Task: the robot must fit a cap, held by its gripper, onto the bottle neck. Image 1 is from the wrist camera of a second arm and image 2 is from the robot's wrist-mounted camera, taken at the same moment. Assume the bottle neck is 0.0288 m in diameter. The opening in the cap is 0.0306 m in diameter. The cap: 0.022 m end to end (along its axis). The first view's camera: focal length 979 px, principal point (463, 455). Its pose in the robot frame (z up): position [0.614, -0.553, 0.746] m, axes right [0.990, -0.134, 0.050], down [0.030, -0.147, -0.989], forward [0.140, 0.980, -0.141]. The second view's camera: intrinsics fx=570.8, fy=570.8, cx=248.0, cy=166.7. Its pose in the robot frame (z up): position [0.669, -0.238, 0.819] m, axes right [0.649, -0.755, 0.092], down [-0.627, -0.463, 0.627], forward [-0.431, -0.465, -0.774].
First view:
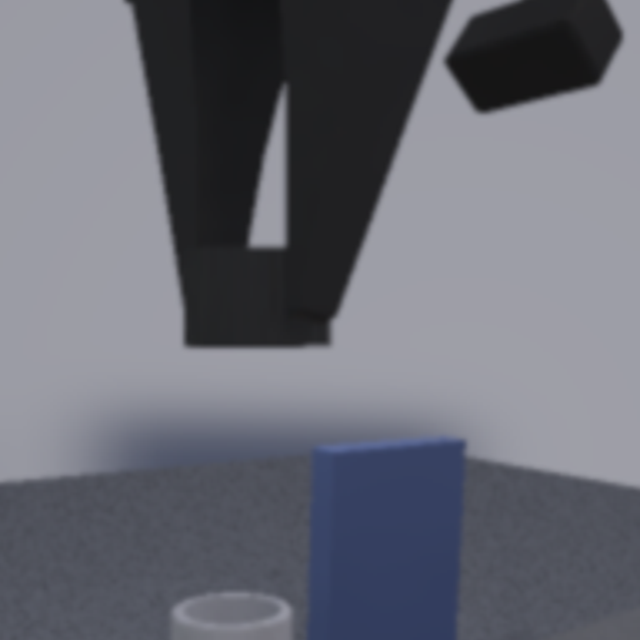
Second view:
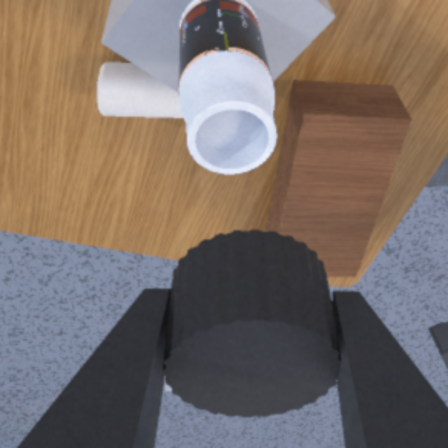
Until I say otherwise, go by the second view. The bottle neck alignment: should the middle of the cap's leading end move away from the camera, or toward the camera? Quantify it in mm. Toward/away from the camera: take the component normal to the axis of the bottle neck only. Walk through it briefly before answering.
The second view: leading end at (249, 283), bottle neck at (232, 140)
The first view: leading end at (258, 347), bottle neck at (232, 609)
Let g be the gap along the axis, d the offset away from the second view's camera, and s the offset to the right in the second view
s ≈ 0.1 mm
In the second view it looks 32.5 mm out along the axis: 0.59 g + 0.8 d = 32.5
In the first view it looks 62.2 mm out along the axis: 0.96 g - 0.19 d - 0.23 s = 62.2
Solving: g = 63.6 mm, d = -6.3 mm
Final answer: 6.3 mm away
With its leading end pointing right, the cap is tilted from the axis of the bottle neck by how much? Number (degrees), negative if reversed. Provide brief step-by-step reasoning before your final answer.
Leading end at (249, 283)
20 mm back along its center line: (252, 363)
If it were straight, that would be at (258, 362)
The difference has a component of 6.4 px left
At about 5.04 px/mm, that's 6.4 / 5.04 = 1.3 mm
Its back end leans asin(1.3 / 20) = 4° that way, so its leading end points right
Final answer: +4
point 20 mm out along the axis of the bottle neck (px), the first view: (233, 529)
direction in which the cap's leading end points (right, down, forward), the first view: [0.00, 0.99, 0.11]
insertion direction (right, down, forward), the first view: [-0.05, 0.99, 0.14]
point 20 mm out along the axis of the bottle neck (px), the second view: (237, 180)
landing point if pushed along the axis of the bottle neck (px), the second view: (230, 123)
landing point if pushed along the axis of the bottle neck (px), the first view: (253, 603)
